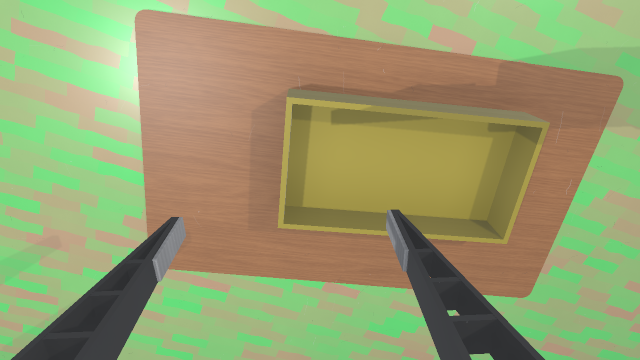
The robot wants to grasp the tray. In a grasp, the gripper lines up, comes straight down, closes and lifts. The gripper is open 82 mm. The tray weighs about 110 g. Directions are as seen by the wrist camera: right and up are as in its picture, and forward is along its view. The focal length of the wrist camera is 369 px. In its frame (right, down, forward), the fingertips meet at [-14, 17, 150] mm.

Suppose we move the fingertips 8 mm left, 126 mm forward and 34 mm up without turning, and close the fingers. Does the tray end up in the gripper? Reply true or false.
true

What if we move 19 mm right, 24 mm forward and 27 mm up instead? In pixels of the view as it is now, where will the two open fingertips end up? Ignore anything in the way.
[243, 162] and [416, 156]

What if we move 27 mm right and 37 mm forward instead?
[265, 216] and [426, 211]

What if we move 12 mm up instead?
[184, 195] and [386, 189]

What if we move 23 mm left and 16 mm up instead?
[128, 186] and [331, 180]

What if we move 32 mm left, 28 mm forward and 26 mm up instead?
[138, 164] and [309, 159]

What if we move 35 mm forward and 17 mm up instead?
[210, 183] and [373, 178]
